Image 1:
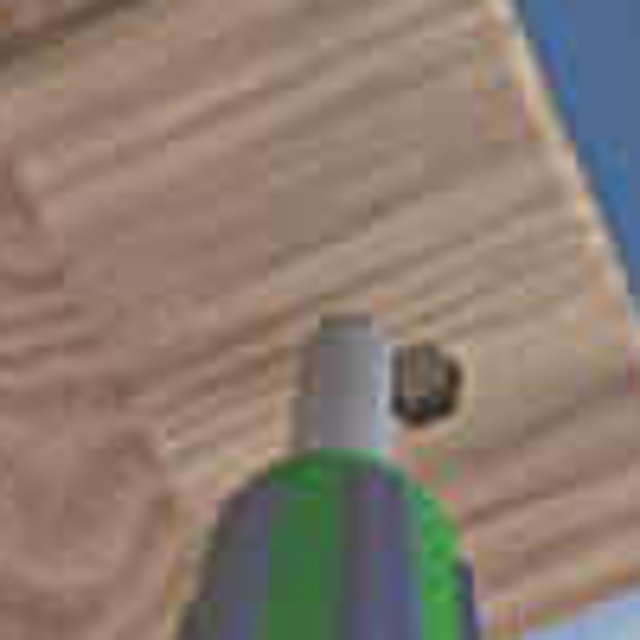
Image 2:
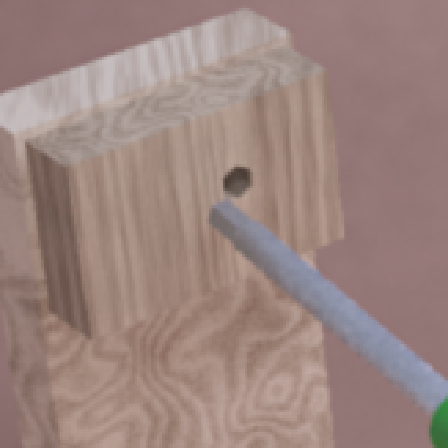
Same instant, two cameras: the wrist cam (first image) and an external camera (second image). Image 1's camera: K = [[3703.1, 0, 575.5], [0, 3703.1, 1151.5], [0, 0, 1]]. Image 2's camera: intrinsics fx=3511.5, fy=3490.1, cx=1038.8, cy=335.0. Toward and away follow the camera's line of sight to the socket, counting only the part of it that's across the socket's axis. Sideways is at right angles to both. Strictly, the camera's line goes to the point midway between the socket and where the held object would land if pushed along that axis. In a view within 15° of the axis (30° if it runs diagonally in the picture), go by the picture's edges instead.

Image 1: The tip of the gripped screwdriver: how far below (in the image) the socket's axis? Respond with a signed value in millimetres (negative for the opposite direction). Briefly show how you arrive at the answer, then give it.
Tip at [345, 350], socket at [418, 385]
Gap along the axis ≈ 2.1 mm
Pushed straight in, it lands at [344, 343]
Its miss has a component of 43.6 px toward the top of the picture
Scale that way ≈ 13.48 px/mm
Offset = 43.6 / 13.48 = 3.2 mm
So: -3.2

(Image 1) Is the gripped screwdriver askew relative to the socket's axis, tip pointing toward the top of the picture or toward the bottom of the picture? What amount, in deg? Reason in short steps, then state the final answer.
Tip at [345, 350]
50 mm back along its center line: [338, 465]
If it were straight, that would be at [381, 553]
The difference has a component of 88.1 px toward the top of the picture
At about 16.13 px/mm, that's 88.1 / 16.13 = 5.5 mm
Its tail end leans asin(5.5 / 50) = 6° that way, so its tip points toward the bottom of the picture
So: 6° down

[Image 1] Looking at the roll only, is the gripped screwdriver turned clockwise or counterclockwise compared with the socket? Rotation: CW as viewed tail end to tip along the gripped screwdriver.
Clockwise
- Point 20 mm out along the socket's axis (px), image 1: [436, 459]
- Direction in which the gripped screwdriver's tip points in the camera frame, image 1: [-0.05, -0.34, 0.94]
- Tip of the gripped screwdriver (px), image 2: [221, 214]
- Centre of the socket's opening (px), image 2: [237, 182]
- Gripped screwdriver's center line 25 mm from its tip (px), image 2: [288, 271]
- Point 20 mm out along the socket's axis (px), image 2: [302, 222]
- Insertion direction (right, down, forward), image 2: [-0.71, -0.38, 0.60]
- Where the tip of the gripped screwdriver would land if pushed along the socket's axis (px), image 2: [215, 209]
